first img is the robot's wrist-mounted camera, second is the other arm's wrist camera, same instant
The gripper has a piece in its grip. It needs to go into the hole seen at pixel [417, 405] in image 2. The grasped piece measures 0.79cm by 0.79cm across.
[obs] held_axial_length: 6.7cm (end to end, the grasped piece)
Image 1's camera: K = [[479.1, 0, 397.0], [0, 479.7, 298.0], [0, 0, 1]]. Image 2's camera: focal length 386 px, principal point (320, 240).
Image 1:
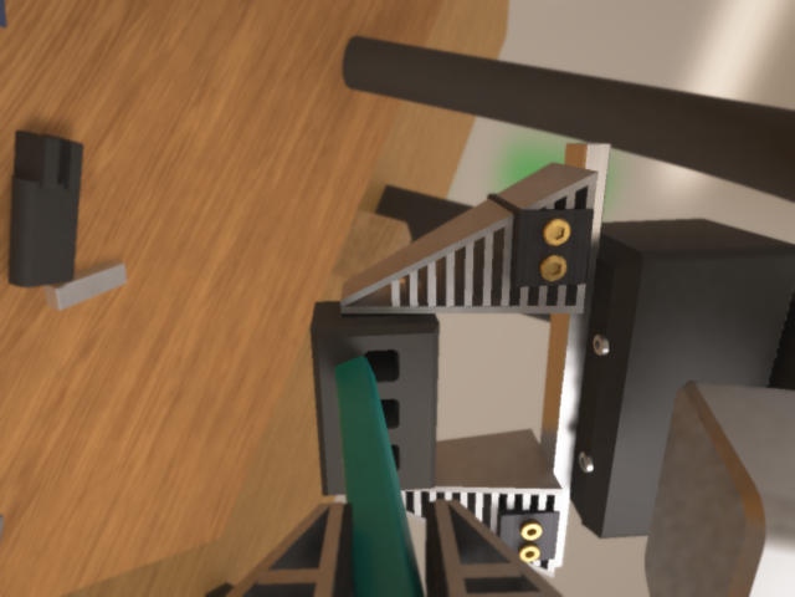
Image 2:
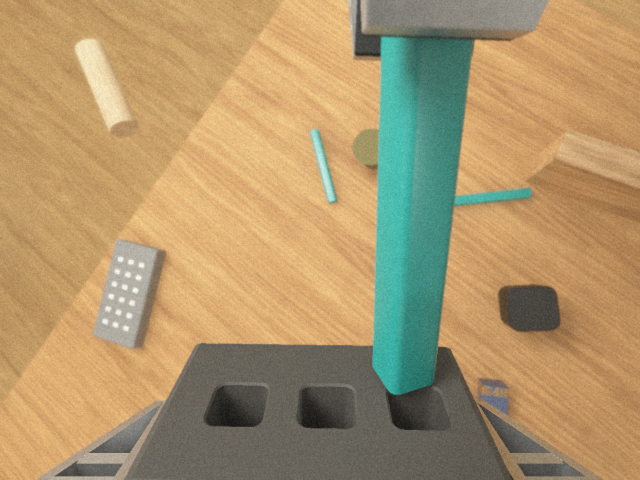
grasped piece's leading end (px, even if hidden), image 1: (355, 373)
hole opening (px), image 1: (381, 366)
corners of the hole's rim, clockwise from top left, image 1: (363, 351), (398, 349), (398, 380), (364, 382)
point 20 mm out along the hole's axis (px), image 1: (387, 414)
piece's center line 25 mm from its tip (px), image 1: (365, 441)
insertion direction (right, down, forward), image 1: [-0.10, -0.34, 0.94]
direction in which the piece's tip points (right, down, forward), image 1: [-0.16, -0.37, 0.92]
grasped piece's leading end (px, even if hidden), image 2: (402, 374)
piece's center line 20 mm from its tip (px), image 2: (409, 265)
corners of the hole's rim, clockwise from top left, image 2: (386, 385), (438, 386), (453, 429), (394, 427)
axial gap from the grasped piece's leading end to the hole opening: 0 mm
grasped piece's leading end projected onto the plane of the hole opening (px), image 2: (402, 376)
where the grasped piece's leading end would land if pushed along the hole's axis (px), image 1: (355, 372)

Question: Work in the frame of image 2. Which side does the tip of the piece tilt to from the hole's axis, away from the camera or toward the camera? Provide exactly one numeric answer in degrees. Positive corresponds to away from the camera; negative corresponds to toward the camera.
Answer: 4.2

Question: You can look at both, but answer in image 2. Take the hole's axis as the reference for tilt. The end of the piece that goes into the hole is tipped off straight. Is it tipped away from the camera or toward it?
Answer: away

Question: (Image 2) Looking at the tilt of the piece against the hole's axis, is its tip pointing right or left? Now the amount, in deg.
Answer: 0.8° right

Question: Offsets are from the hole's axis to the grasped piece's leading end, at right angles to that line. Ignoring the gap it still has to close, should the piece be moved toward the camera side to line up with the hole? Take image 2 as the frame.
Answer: Yes

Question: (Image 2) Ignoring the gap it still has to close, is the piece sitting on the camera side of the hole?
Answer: No

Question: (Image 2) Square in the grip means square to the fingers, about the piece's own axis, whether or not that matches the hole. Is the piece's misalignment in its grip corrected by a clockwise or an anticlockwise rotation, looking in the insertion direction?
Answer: Clockwise

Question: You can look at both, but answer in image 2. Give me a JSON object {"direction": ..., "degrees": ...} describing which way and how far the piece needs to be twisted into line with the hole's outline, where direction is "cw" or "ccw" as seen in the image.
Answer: {"direction": "cw", "degrees": 20.1}

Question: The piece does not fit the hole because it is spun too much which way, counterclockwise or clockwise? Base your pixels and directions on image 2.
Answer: counterclockwise
